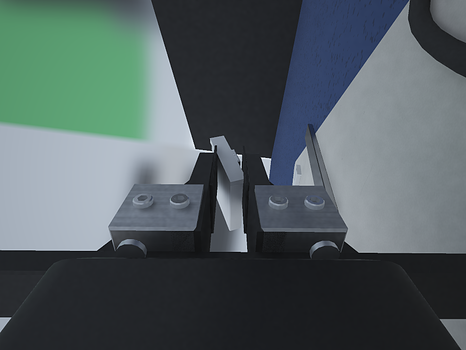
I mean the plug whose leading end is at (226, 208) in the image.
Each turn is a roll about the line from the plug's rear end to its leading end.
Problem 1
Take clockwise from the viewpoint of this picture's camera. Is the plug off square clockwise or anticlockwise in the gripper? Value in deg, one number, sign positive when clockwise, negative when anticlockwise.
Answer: -19

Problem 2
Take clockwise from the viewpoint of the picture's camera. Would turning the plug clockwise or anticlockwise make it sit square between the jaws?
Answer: Clockwise

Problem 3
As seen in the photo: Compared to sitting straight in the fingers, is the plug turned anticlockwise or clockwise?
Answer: Anticlockwise
